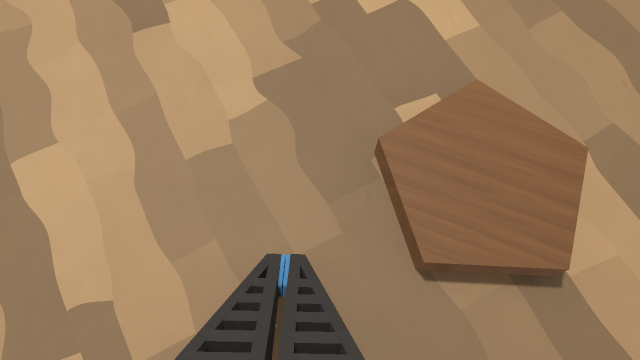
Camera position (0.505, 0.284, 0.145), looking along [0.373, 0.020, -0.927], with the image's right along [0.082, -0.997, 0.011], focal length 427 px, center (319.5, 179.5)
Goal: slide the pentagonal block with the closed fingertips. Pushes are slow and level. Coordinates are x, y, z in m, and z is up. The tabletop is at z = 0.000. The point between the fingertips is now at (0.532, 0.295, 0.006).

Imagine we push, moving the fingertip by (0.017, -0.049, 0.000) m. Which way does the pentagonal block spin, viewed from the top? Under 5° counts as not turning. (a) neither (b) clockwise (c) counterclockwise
c

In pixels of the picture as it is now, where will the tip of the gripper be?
(436, 223)

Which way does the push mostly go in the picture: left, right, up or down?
right

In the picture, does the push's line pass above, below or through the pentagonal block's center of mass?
Below it

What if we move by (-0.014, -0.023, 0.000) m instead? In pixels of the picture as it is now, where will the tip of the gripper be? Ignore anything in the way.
(353, 311)

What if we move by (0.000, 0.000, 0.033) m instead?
(278, 234)
